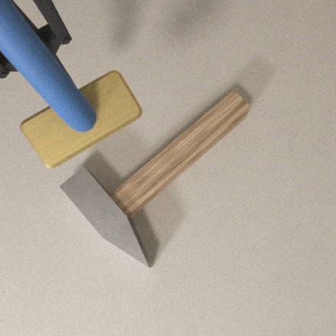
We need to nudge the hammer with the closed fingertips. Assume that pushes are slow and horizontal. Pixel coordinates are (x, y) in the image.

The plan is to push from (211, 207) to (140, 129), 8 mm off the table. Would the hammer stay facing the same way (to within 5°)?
No
